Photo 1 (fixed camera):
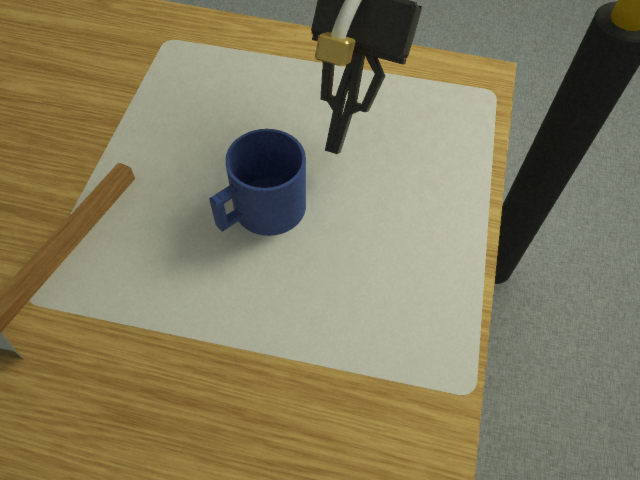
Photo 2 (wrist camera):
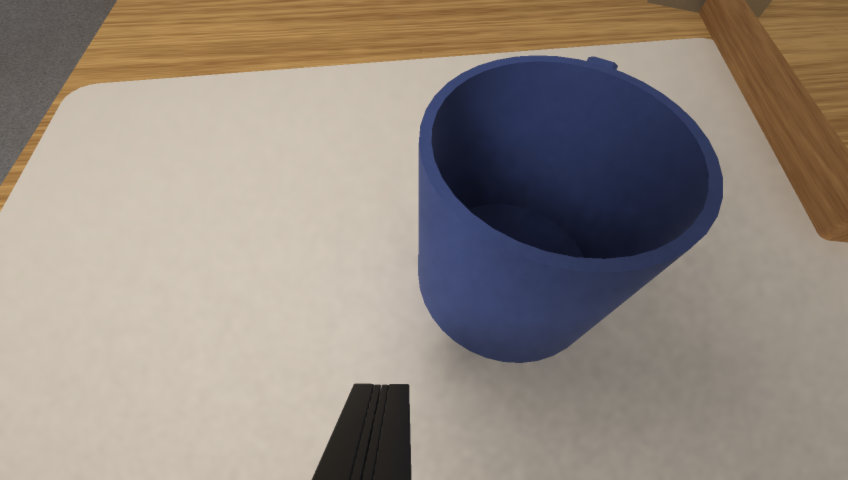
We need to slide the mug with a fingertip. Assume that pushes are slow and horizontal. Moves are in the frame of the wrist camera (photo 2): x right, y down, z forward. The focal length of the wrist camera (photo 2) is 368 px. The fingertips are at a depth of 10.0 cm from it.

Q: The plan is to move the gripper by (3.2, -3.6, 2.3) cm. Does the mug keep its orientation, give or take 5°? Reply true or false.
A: true

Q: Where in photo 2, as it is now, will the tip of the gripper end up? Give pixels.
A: (484, 272)

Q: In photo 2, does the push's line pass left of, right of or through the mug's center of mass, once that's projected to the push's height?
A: Through it

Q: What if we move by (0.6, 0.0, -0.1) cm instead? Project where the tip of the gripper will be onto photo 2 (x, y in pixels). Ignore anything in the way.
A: (403, 415)

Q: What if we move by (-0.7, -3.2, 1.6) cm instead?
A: (365, 289)

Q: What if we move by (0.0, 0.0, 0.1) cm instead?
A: (381, 411)

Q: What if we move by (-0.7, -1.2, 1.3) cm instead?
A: (363, 355)

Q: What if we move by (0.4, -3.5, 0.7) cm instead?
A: (397, 283)
